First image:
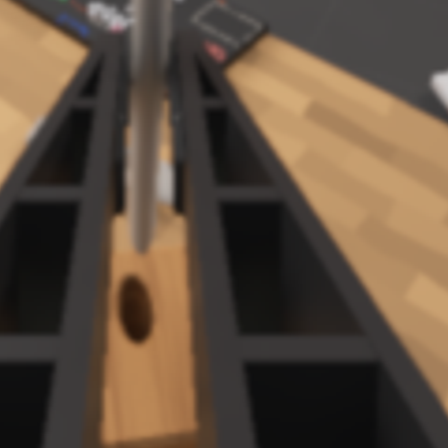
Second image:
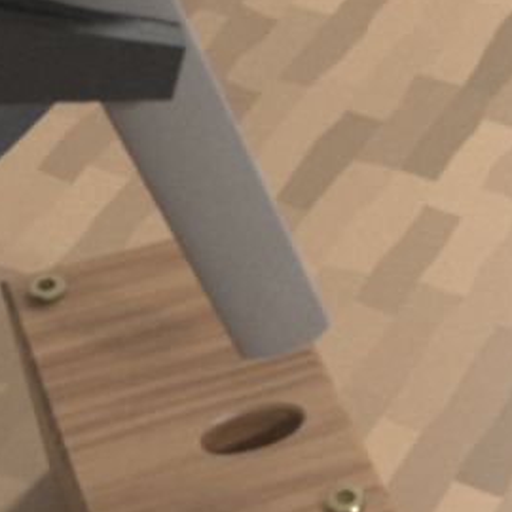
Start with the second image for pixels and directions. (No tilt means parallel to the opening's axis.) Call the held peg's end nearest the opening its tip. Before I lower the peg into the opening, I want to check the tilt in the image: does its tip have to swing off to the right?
No

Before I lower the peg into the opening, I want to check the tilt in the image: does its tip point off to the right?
Yes

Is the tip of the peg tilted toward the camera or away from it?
away

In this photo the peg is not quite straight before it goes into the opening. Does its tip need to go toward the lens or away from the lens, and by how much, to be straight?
Toward the lens, 2°

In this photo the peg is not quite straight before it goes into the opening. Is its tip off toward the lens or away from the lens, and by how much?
Away from the lens, 2°

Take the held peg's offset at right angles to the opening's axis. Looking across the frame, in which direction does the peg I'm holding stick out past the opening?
To the right.

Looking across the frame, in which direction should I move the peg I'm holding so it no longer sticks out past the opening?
To the left.

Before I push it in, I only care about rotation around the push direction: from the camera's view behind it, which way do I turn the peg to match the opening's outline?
Counterclockwise
